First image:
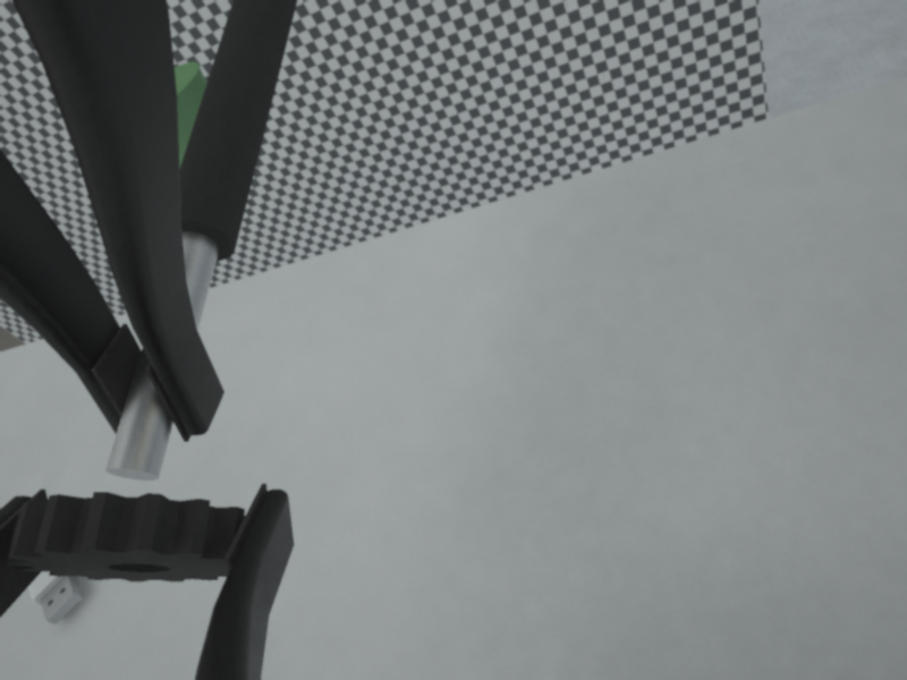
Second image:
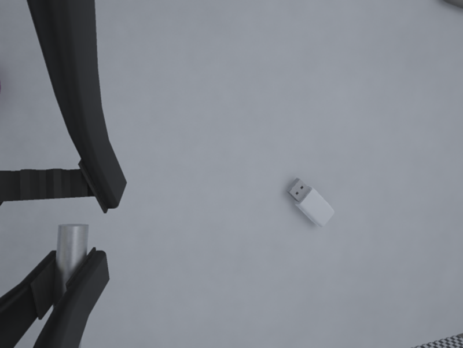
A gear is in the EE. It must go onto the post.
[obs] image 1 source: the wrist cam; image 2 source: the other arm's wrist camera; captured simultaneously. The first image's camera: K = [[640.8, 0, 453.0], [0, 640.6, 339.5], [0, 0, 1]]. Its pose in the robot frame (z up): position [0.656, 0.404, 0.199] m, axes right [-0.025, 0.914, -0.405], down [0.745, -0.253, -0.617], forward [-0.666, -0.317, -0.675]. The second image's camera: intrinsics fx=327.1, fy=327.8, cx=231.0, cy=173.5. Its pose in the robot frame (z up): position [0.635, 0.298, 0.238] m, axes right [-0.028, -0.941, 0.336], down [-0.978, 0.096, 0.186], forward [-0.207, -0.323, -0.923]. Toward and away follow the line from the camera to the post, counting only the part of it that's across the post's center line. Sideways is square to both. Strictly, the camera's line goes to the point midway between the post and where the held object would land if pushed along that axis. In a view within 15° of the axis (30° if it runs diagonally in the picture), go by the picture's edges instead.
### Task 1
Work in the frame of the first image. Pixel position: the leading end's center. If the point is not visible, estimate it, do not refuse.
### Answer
(148, 518)
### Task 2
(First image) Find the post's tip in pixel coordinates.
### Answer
(132, 474)
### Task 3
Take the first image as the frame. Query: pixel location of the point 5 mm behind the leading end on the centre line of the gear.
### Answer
(142, 551)
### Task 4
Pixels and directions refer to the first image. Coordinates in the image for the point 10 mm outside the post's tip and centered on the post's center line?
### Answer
(115, 534)
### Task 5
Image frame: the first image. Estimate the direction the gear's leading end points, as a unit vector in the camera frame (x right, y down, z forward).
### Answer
[-0.03, -0.89, 0.46]
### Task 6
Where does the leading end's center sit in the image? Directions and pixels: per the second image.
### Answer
(46, 199)
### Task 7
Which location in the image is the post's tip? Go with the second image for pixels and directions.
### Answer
(73, 225)
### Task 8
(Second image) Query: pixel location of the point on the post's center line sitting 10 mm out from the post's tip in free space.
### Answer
(76, 192)
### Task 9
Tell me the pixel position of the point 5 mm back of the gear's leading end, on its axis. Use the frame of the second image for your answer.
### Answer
(46, 182)
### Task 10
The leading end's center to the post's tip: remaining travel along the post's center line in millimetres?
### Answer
8 mm
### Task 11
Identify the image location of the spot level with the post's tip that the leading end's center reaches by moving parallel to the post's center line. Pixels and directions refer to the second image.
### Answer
(44, 225)
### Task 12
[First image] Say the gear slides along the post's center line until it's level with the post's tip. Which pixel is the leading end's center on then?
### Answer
(161, 471)
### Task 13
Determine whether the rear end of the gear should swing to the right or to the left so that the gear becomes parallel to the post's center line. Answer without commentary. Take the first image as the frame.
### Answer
Left
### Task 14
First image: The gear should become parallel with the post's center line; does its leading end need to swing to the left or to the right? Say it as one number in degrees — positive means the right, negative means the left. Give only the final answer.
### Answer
4
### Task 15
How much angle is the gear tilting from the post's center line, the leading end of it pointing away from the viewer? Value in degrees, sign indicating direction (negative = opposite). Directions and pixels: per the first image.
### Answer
4
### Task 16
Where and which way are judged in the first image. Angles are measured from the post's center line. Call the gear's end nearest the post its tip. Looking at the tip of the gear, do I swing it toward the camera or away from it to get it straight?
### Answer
Toward
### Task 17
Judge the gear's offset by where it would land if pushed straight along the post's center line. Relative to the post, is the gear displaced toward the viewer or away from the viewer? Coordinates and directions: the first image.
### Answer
Toward the viewer
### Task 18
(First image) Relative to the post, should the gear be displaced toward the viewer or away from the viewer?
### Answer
Away from the viewer
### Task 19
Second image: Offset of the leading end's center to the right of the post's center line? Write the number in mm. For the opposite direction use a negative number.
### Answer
-8
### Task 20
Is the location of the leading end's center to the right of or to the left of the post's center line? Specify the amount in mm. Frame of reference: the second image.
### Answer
Left, 8 mm
